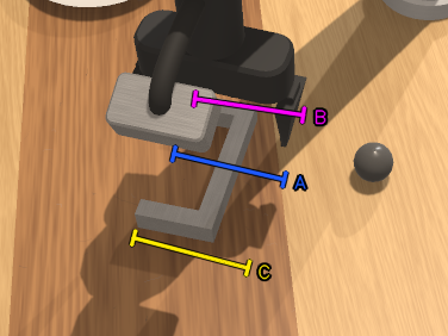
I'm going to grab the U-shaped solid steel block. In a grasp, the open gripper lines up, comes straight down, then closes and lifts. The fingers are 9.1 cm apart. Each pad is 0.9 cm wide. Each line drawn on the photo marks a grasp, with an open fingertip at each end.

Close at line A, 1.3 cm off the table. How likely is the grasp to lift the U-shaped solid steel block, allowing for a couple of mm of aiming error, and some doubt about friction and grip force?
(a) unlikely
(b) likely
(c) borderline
b
